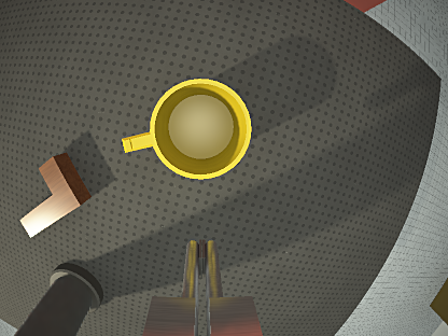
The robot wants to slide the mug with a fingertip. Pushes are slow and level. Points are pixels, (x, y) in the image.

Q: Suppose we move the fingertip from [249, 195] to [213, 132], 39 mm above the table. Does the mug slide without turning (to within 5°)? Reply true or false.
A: false

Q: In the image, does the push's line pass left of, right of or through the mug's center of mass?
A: Right of it

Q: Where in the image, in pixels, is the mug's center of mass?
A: [194, 128]

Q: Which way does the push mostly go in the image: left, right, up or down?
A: up
